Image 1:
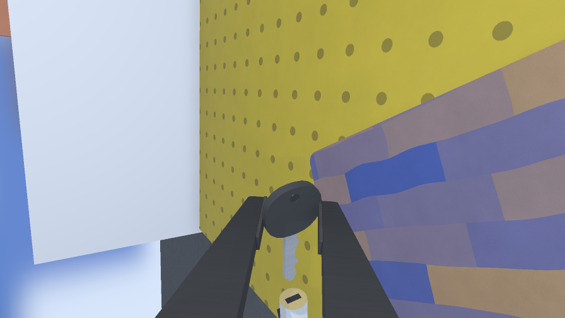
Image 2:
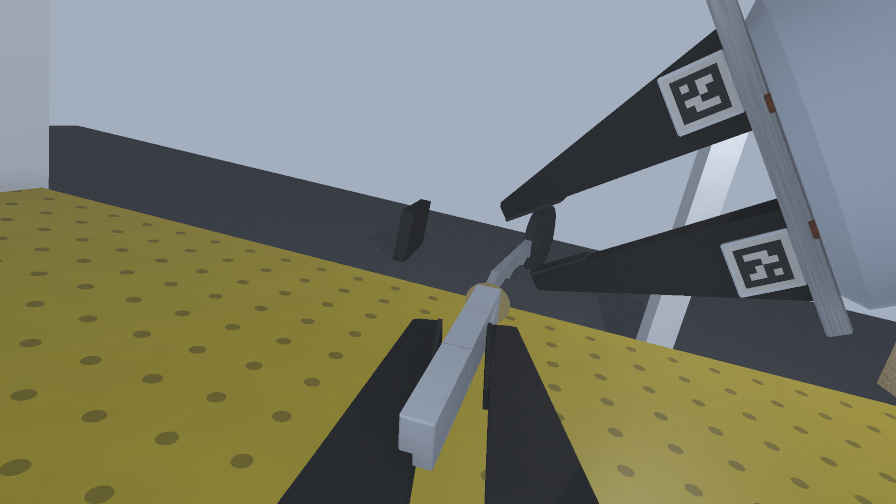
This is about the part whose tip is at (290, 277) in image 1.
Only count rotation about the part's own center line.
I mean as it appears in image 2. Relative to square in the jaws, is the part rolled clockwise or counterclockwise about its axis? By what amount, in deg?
Clockwise, 31.3 degrees
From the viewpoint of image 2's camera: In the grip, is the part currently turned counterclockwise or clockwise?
Clockwise
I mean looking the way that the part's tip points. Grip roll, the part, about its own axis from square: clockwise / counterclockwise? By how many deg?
Counterclockwise, 31.3 degrees
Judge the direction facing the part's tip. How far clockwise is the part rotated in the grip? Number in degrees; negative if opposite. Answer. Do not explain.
31.3
